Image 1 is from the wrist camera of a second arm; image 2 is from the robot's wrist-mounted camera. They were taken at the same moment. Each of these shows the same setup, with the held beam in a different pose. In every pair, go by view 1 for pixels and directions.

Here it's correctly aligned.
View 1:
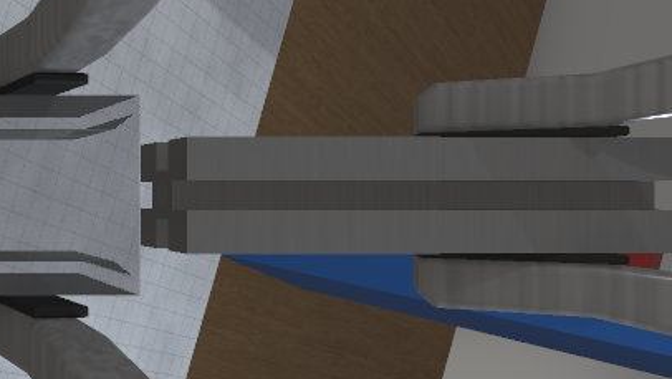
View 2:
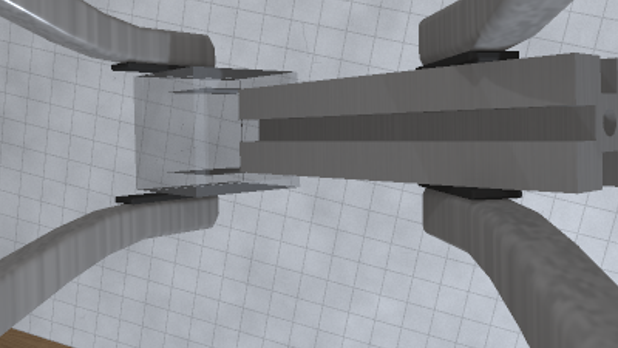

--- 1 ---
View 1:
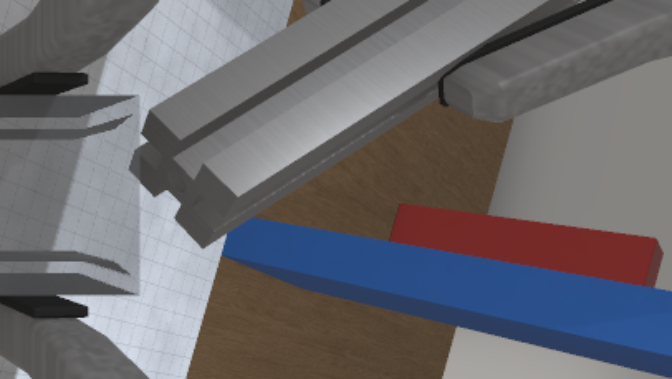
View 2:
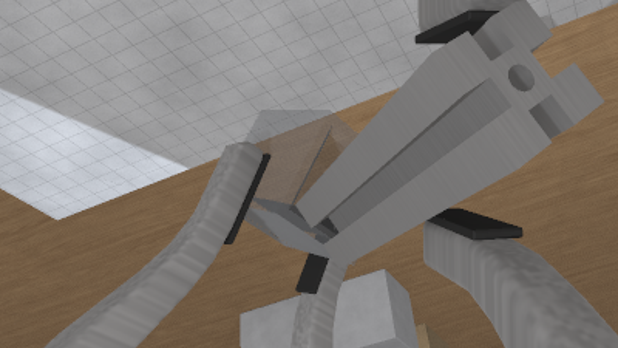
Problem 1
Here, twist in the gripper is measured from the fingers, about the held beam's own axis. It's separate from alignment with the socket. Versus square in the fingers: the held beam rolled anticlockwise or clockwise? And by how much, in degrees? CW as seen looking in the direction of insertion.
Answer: Anticlockwise, 29°

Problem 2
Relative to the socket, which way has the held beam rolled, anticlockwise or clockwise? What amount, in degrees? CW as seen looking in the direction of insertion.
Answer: Clockwise, 31°

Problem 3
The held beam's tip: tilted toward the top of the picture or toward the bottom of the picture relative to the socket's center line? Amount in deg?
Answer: Down, 30°

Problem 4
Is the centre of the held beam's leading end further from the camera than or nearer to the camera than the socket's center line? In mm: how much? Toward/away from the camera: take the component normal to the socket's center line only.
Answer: Nearer, 6.2 mm

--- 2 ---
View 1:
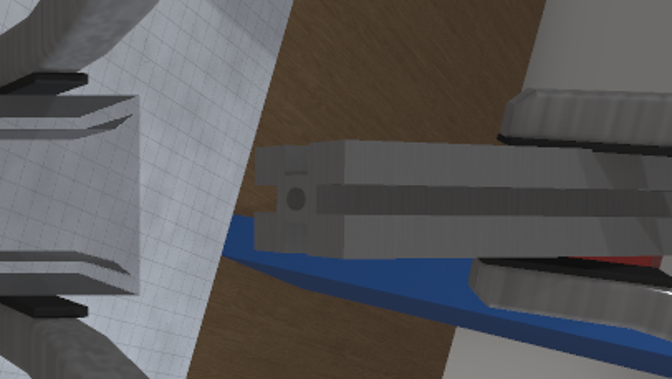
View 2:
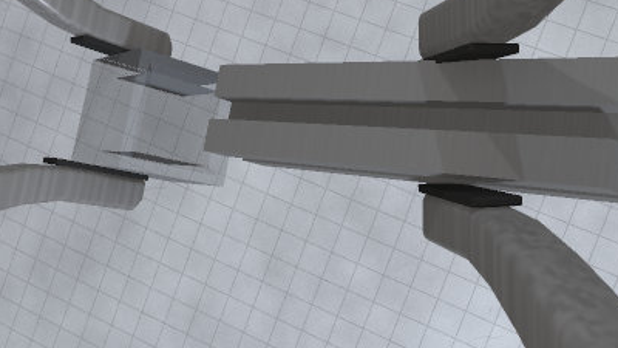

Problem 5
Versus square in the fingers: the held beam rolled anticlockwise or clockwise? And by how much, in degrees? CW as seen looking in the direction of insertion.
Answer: Clockwise, 13°

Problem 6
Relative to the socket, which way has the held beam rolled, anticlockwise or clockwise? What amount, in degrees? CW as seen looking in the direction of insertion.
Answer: 0°

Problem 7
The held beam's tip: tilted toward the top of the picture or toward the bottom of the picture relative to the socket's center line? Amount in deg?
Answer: Up, 1°

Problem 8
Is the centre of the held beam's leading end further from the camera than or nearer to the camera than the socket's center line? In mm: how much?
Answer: Nearer, 2.0 mm
